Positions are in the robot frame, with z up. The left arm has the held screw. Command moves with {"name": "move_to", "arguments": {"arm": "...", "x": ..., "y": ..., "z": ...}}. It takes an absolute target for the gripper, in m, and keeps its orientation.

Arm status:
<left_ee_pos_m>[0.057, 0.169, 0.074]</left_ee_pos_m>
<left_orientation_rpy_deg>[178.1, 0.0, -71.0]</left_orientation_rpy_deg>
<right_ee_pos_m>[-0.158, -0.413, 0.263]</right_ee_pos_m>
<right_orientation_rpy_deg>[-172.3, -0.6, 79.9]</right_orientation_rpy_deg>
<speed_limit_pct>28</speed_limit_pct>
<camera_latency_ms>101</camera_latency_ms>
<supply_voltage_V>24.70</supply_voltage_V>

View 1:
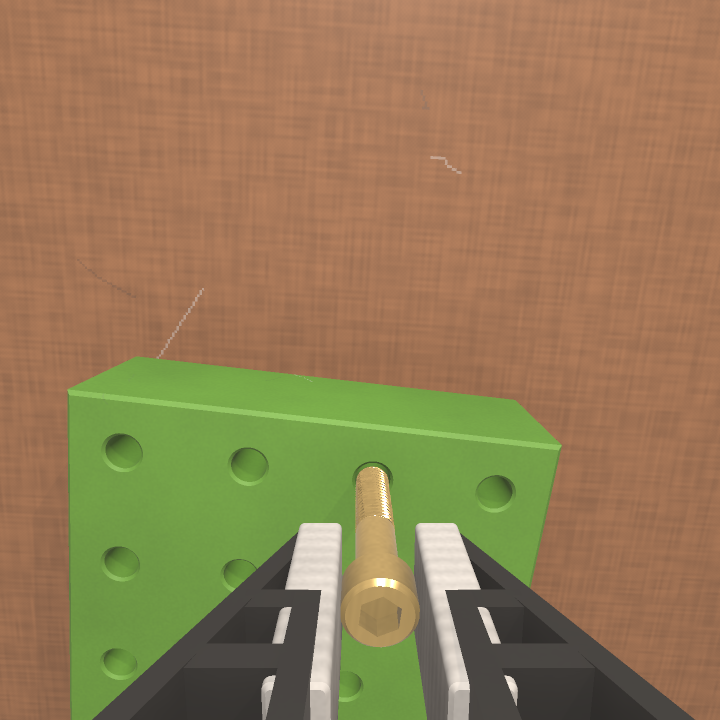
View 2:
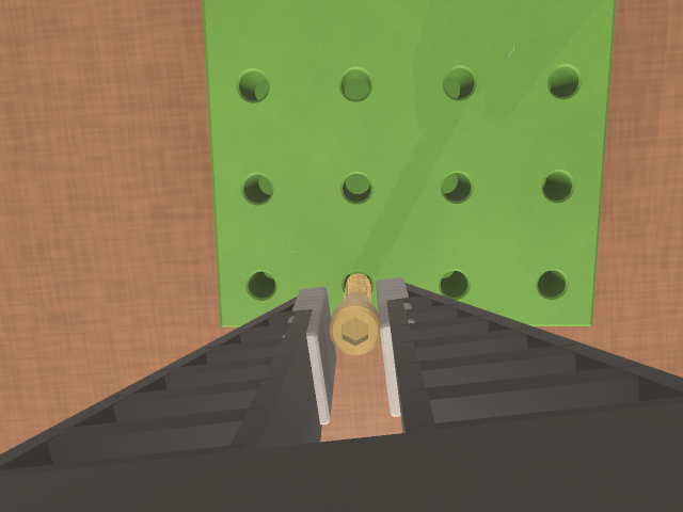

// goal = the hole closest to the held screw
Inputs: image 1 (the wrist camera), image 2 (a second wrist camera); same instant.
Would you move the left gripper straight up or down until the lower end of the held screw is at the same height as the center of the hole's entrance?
{"name": "move_to", "arguments": {"arm": "left", "x": 0.057, "y": 0.169, "z": 0.074}}
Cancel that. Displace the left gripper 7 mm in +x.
{"name": "move_to", "arguments": {"arm": "left", "x": 0.064, "y": 0.169, "z": 0.074}}
